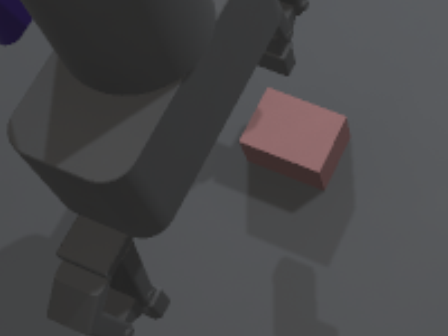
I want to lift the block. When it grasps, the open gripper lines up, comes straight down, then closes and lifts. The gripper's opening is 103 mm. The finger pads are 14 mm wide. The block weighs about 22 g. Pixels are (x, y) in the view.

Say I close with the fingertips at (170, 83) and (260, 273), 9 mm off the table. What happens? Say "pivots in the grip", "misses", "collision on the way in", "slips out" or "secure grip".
misses
